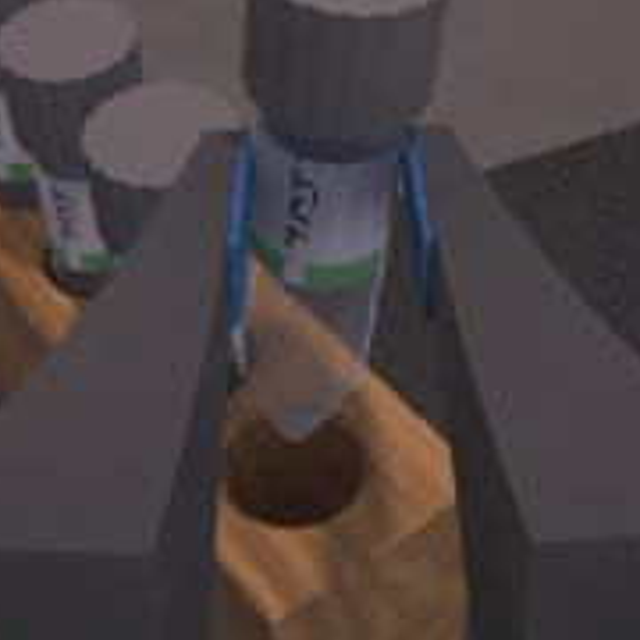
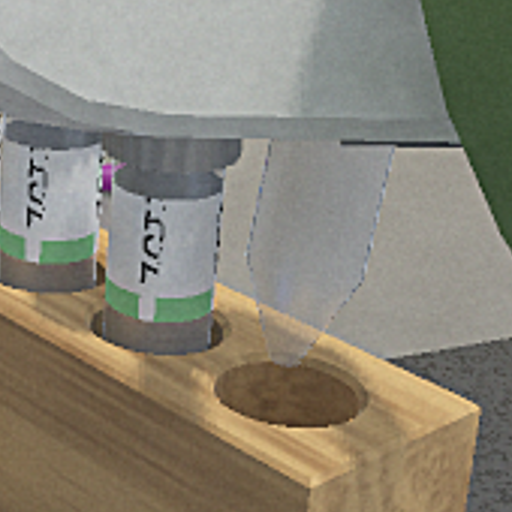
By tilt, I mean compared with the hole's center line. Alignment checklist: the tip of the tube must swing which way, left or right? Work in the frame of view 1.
right
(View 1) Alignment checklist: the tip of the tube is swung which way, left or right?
left
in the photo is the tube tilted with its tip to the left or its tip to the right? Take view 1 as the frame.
left
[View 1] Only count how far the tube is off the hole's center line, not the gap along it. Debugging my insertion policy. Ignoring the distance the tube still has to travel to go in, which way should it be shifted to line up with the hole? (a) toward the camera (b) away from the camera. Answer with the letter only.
a
